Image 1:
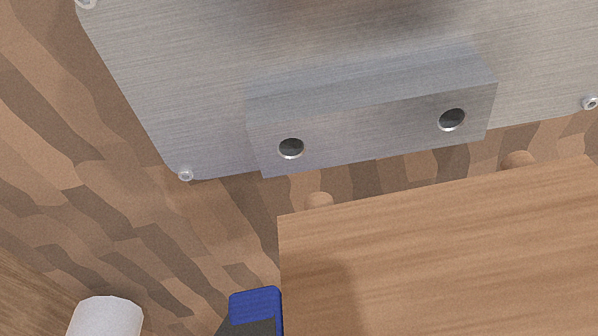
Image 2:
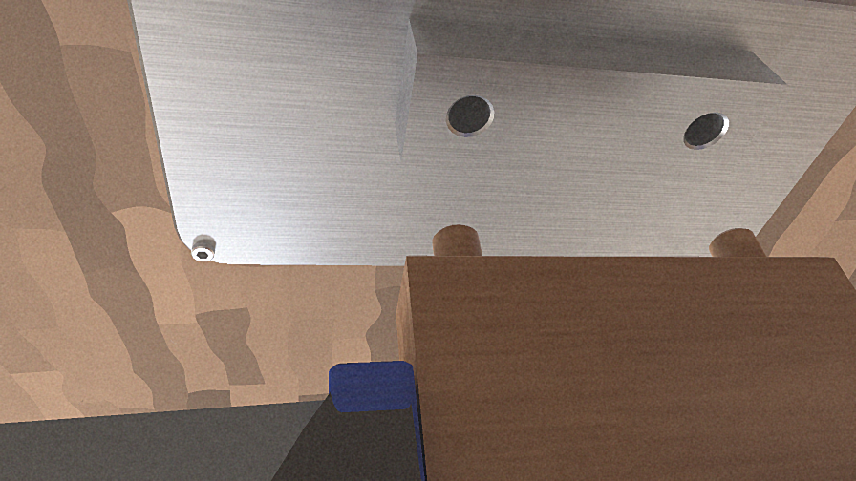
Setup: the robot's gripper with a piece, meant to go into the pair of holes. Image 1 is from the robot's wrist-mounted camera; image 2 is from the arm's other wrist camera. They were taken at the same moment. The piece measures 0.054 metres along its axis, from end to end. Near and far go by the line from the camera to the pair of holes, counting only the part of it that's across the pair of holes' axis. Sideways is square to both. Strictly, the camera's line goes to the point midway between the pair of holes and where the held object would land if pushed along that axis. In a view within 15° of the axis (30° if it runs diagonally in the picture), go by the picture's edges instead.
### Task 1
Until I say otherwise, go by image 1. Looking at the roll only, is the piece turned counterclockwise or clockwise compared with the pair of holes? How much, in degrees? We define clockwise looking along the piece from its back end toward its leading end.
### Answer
1.7 degrees counterclockwise

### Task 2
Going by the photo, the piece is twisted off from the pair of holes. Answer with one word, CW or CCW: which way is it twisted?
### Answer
CCW

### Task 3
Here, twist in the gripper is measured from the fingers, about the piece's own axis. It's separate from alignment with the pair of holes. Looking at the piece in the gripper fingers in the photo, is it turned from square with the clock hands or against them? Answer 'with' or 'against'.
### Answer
with

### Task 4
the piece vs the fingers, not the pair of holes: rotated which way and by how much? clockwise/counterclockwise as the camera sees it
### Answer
clockwise, 1.8°

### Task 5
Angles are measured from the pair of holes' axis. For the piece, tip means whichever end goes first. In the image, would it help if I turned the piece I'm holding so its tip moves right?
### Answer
Yes

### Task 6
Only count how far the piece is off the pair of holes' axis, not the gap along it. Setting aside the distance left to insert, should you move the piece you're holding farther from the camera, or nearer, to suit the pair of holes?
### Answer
Farther

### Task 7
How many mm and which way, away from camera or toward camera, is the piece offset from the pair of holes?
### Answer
4.4 mm toward the camera.

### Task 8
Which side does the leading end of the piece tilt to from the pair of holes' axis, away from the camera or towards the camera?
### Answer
Away
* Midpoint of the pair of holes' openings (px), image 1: (371, 134)
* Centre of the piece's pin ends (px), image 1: (414, 180)
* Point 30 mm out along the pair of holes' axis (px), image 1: (398, 220)
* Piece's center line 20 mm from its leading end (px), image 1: (445, 248)
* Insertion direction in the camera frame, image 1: [-0.09, -0.74, 0.67]
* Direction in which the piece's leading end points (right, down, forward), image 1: [-0.09, -0.65, 0.75]
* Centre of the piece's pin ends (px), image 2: (598, 238)
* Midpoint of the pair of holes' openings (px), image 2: (593, 124)
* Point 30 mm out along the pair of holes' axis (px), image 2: (660, 241)
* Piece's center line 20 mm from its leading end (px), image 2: (638, 352)
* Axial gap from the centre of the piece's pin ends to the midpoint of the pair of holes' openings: 23.6 mm
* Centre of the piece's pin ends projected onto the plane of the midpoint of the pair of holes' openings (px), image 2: (555, 149)
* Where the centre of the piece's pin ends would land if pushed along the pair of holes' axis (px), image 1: (390, 115)

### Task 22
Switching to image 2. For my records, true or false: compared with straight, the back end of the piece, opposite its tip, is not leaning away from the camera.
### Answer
False

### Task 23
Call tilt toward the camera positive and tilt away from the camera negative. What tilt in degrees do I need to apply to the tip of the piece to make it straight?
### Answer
-4.7°
